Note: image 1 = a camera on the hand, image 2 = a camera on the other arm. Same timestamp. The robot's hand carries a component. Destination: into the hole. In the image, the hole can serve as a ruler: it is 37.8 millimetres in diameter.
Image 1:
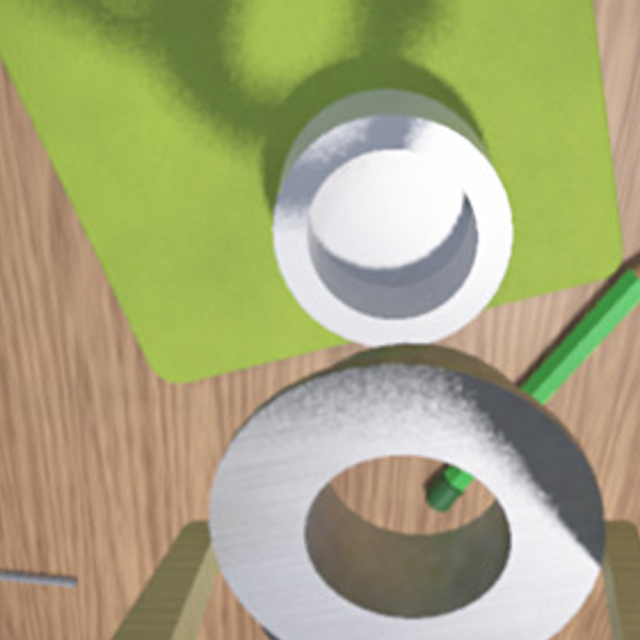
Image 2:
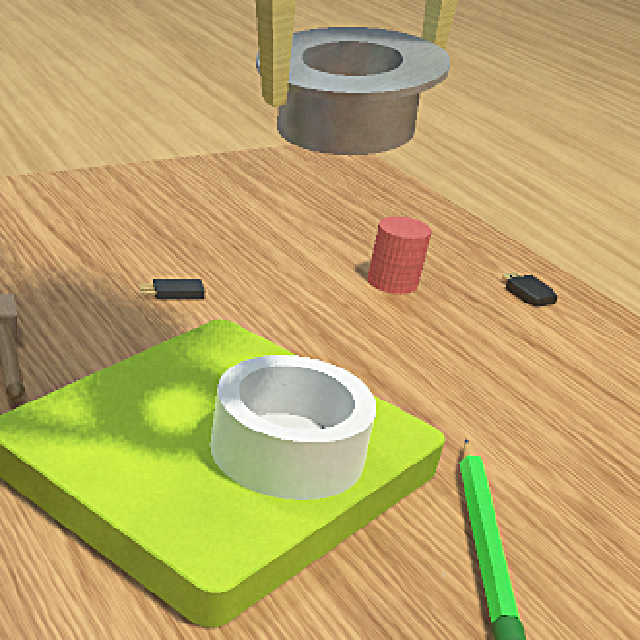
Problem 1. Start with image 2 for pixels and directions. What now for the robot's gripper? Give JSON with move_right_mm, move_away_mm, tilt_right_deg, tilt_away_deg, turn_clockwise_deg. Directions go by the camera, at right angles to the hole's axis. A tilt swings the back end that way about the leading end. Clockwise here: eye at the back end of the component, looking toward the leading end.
{"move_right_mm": -0.1, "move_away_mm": 0.1, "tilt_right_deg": 5, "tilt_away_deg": 4, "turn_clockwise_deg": 0}
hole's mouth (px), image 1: (394, 240)
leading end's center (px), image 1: (416, 460)
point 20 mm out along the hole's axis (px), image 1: (397, 275)
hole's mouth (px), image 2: (296, 396)
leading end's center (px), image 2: (345, 127)
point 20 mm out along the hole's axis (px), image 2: (306, 342)
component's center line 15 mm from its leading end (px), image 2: (350, 73)
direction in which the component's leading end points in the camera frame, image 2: [0.03, 0.78, 0.63]
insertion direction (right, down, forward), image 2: [-0.06, 0.81, 0.59]
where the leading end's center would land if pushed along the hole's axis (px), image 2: (297, 396)
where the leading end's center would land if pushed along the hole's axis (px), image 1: (394, 240)
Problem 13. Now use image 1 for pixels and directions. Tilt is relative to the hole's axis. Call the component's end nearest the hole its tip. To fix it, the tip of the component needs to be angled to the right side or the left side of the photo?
It needs to be angled to the left side.
